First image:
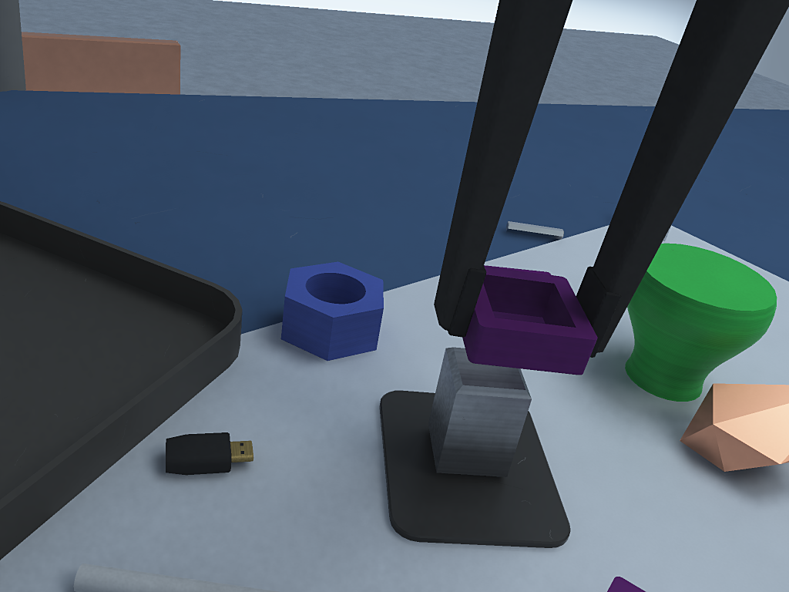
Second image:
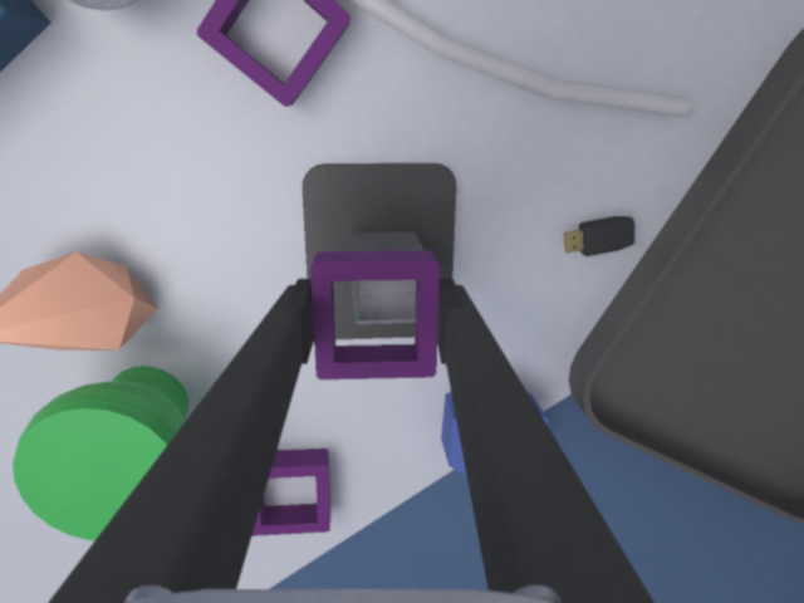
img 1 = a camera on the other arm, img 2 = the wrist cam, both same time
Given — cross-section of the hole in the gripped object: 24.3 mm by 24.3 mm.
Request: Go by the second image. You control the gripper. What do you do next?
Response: Move the gripped object 5 mm right. Then push it straight on.
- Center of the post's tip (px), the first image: (488, 367)
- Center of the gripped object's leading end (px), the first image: (514, 334)
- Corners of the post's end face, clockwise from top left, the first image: (453, 347), (512, 352), (525, 390), (462, 385)
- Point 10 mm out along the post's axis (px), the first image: (495, 341)
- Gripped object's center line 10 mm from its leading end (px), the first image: (523, 307)
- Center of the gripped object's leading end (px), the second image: (375, 307)
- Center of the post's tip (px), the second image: (389, 291)
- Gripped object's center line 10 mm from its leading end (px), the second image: (375, 318)
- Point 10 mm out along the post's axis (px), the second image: (392, 302)
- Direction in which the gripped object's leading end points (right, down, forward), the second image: [-0.04, -0.34, 0.94]
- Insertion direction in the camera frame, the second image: [-0.08, -0.35, 0.93]
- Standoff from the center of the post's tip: 13 mm
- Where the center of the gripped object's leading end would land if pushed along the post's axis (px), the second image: (372, 293)
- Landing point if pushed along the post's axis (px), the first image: (505, 368)
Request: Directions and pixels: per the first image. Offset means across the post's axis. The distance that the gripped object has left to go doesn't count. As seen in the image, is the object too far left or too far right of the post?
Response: Too far right
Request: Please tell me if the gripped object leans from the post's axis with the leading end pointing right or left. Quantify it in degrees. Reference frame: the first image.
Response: Left, 2°
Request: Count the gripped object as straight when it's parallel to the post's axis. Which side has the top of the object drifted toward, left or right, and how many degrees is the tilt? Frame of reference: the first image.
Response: Right, 2°
